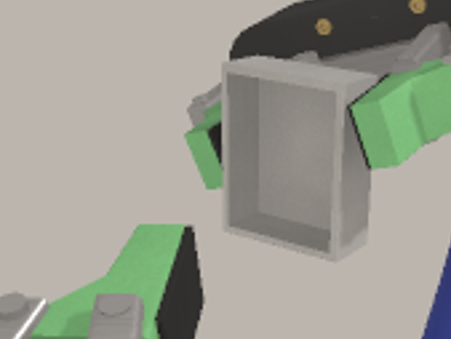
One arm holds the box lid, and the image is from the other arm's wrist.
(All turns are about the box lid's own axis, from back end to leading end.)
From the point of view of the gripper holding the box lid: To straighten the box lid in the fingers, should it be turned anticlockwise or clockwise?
clockwise
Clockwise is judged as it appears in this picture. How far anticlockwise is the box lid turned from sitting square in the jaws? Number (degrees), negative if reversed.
-17.6
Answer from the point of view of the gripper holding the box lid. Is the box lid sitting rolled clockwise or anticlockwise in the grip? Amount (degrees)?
17.6° anticlockwise
